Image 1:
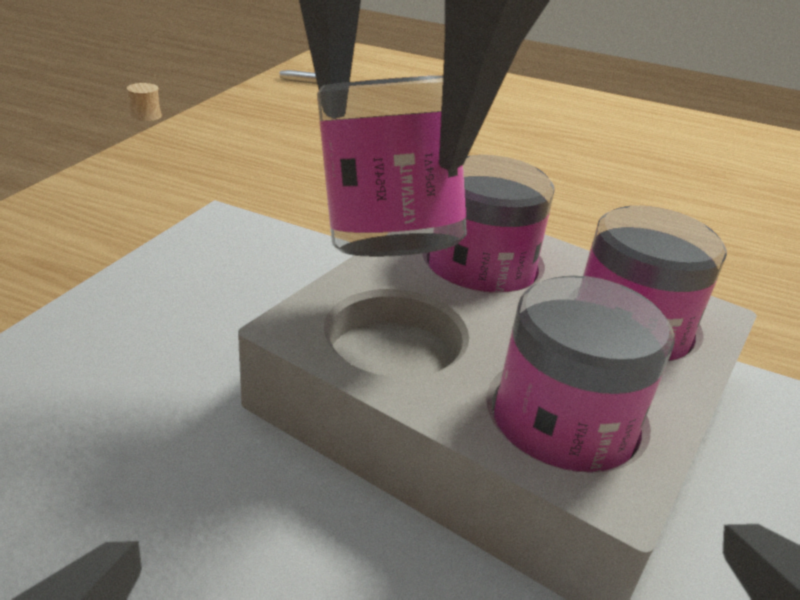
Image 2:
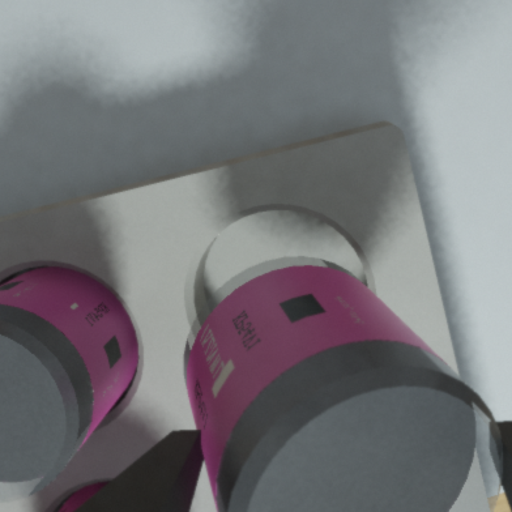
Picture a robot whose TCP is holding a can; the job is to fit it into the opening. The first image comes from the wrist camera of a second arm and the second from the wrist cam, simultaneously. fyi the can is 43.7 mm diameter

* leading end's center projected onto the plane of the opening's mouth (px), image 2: (296, 304)

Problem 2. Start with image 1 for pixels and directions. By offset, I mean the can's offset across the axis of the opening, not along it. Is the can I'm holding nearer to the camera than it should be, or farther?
It's farther than it should be.

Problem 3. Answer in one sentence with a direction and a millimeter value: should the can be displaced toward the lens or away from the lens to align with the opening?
It should be displaced 4.1 mm toward the lens.
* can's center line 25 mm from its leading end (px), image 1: (393, 166)

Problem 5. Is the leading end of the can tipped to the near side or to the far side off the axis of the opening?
near side

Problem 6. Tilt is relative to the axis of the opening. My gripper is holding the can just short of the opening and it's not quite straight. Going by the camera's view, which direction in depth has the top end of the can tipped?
Away from the camera
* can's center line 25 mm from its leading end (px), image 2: (322, 413)
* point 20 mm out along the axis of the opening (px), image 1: (402, 280)
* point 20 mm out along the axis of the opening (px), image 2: (270, 325)
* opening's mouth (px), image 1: (396, 329)
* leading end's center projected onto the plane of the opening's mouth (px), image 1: (391, 321)
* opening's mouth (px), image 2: (279, 299)
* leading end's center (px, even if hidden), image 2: (285, 349)
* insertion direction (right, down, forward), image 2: [0.04, -0.17, 0.98]

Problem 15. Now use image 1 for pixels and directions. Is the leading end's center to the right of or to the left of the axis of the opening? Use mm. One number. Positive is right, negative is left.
-2.2

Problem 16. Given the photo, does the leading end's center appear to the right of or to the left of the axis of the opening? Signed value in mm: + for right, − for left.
-2.2
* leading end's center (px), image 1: (399, 244)

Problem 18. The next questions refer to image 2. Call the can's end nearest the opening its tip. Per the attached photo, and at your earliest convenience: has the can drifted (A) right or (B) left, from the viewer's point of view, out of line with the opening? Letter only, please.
A

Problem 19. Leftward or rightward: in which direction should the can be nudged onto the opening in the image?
Leftward
